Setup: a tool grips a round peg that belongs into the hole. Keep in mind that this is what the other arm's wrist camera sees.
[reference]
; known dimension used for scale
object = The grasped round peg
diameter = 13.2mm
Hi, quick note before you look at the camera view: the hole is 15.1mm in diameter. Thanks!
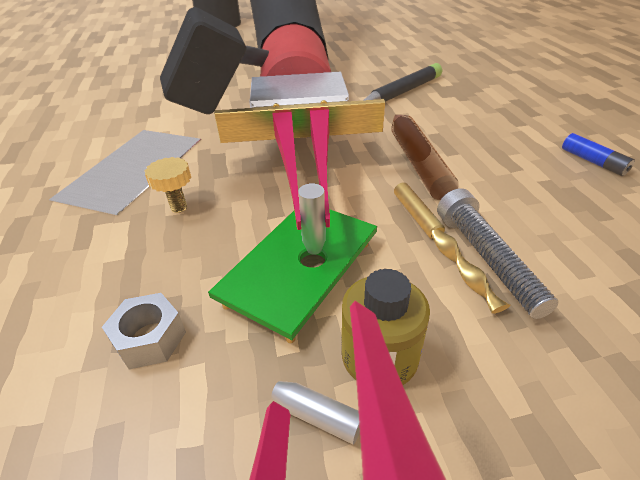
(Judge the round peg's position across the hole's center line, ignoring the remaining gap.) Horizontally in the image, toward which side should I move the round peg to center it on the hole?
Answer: The left.
